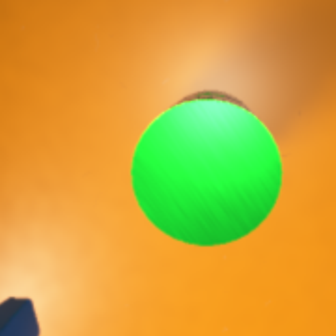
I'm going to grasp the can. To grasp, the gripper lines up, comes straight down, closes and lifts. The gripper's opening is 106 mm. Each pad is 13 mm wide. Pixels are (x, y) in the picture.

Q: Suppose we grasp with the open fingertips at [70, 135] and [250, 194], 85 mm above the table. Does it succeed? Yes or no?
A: No
